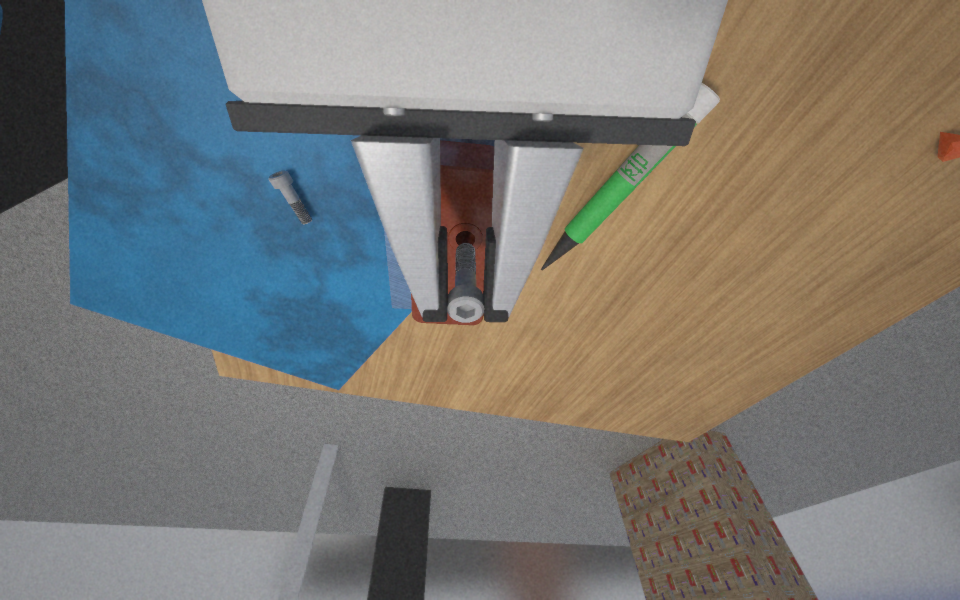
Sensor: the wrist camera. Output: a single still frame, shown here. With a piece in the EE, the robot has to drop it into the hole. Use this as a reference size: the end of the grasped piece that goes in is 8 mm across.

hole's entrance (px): [465, 239]
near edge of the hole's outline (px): [465, 230]
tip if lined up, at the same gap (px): [465, 251]
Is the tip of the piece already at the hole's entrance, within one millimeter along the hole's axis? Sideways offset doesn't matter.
no
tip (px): [465, 250]
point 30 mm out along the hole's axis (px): [465, 286]
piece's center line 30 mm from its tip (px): [465, 302]
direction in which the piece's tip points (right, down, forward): [-0.03, -0.69, 0.72]
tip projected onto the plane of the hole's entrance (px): [465, 238]
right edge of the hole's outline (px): [475, 239]
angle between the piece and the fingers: 101.9°
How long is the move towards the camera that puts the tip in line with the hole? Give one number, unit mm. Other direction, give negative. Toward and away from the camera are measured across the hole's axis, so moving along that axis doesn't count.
-0.6
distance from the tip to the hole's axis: 0.6 mm
